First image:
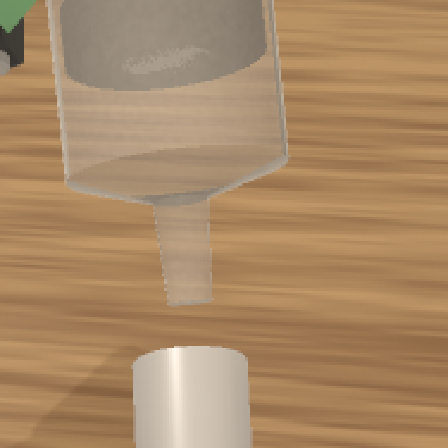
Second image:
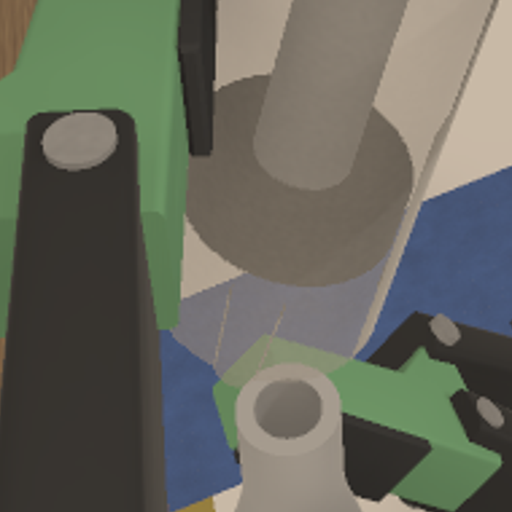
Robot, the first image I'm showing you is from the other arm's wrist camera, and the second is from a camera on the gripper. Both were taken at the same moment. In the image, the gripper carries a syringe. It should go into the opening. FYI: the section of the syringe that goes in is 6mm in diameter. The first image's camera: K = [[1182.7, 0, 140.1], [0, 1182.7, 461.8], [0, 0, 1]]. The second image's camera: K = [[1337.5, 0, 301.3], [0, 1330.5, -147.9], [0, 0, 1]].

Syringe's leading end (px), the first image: [190, 302]
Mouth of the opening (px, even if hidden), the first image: [189, 363]
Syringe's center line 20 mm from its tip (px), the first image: [171, 115]
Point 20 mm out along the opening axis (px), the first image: [181, 181]
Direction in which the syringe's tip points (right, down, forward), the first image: [0.10, 0.99, 0.04]
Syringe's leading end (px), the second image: [236, 367]
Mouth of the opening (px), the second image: [288, 408]
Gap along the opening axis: 8 mm
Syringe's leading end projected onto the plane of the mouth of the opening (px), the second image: [241, 417]
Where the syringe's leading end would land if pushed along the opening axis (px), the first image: [193, 377]

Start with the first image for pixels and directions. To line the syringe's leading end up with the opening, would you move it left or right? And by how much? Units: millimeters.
0 mm

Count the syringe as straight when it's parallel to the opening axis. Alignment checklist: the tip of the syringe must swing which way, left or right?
left

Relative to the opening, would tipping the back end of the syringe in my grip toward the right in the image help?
Yes

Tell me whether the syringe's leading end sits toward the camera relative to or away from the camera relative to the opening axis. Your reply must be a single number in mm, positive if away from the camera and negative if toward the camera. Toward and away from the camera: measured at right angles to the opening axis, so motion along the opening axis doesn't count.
5

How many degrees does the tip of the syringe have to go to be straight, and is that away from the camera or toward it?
15°, toward the camera

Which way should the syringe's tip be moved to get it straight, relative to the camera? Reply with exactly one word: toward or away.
toward
